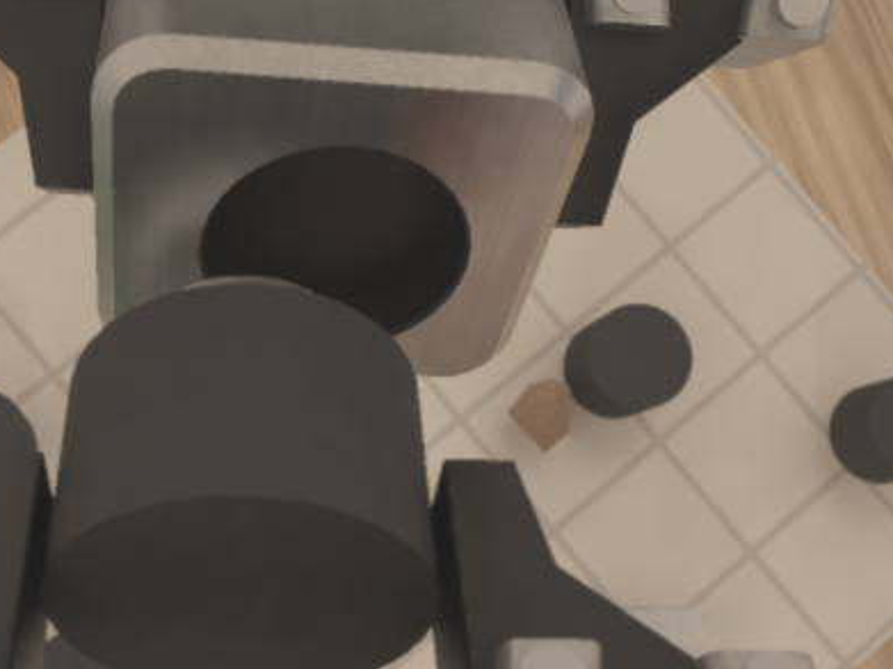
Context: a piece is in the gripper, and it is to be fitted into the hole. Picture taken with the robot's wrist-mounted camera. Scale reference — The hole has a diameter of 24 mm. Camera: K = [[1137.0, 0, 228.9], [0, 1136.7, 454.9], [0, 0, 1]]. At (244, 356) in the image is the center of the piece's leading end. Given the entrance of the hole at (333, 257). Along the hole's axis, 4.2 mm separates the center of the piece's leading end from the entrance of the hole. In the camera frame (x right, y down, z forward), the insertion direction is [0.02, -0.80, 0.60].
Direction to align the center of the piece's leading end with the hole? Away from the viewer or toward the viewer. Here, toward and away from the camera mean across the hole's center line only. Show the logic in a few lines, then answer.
Leading end at (244, 356), hole at (333, 257)
Gap along the axis ≈ 4.2 mm
Pushed straight in, it lands at (245, 324)
Its miss has a component of 65.3 px away from the viewer
Scale that way ≈ 7.57 px/mm
Offset = 65.3 / 7.57 = 8.6 mm
Final answer: toward

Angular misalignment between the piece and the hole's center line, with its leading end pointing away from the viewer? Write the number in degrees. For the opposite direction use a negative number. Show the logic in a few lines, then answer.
Leading end at (244, 356)
20 mm back along its center line: (241, 530)
If it were straight, that would be at (241, 530)
The difference has a component of 0.0 px away from the viewer
At about 6.49 px/mm, that's 0.0 / 6.49 = 0.0 mm
Its back end leans asin(0.0 / 20) = 0° that way
Final answer: 0

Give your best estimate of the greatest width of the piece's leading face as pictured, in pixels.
221

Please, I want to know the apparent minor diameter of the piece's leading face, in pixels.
149
